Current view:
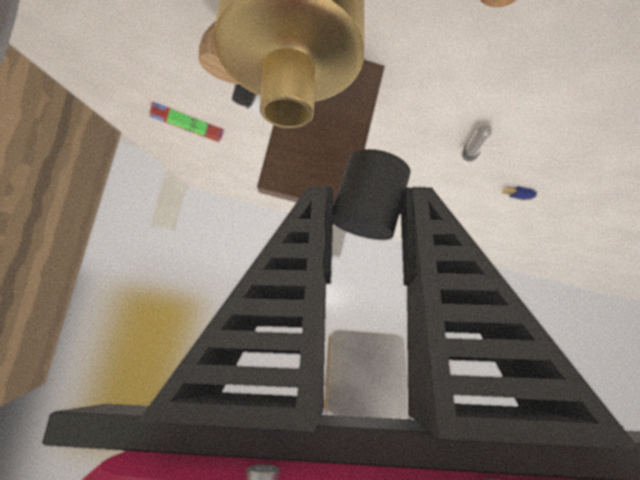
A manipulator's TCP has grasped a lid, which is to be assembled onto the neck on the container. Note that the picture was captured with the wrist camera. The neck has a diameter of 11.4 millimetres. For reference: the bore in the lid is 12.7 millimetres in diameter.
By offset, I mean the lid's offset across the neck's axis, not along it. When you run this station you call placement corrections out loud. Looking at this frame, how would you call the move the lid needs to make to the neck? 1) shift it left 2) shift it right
1
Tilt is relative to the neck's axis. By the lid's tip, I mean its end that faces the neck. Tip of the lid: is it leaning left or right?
Right.
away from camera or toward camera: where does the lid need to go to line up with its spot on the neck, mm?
toward camera, 17 mm
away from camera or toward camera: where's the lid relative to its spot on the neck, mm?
away from camera, 17 mm
